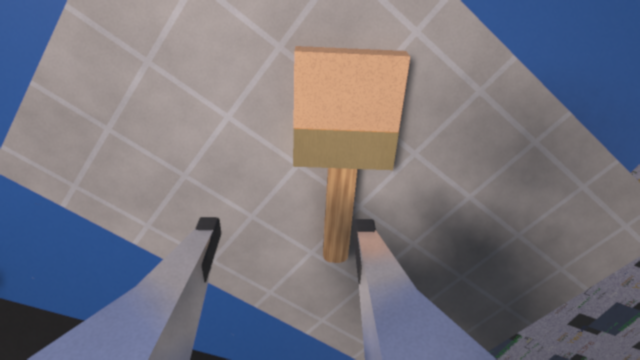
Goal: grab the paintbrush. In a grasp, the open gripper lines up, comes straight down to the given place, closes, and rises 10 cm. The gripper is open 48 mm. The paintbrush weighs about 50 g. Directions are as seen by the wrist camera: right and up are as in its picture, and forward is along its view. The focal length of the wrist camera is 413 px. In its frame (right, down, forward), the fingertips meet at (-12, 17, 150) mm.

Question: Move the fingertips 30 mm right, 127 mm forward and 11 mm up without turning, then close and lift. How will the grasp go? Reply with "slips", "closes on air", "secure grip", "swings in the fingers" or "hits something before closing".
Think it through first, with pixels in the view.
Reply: Open fingertips: (311, 188) and (383, 189)
Their height above the table: 6 mm
Way in: clear.
The fingers overlap it by 6 mm from their tips.
Width at the pads: 17 mm
Once gripped, the pads press on it head-on.
Weight: about 50 g
Center of mass: (343, 147), 32 mm horizontally from the middle of where it's gripped
The pads can hold that.
Answer: secure grip
